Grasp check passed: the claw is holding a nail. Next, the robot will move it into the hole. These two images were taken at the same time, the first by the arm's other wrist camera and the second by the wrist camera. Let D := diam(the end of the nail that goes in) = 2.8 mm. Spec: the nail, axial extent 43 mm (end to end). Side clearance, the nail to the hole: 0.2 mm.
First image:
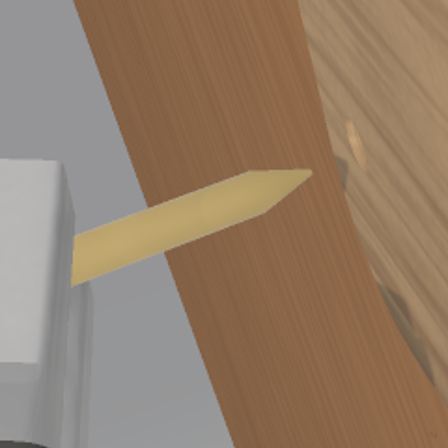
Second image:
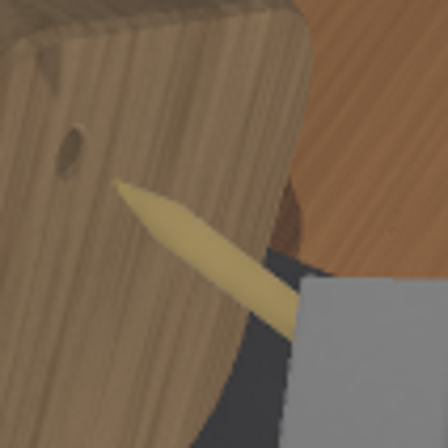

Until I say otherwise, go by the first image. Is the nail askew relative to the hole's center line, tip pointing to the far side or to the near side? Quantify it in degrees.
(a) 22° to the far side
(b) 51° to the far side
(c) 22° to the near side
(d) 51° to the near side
a
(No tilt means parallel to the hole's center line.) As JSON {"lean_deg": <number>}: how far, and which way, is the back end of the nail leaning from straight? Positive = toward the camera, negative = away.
{"lean_deg": 22}
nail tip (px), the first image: (310, 171)
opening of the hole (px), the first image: (356, 144)
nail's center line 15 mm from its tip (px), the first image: (109, 247)
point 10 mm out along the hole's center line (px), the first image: (209, 195)
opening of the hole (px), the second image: (73, 152)
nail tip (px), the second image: (113, 180)
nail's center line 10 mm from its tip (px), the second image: (238, 275)
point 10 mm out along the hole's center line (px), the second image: (207, 209)
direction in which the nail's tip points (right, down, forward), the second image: [-0.79, -0.60, -0.13]
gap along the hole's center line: 3.4 mm
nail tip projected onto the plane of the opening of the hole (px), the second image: (67, 161)
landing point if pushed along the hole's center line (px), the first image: (360, 154)
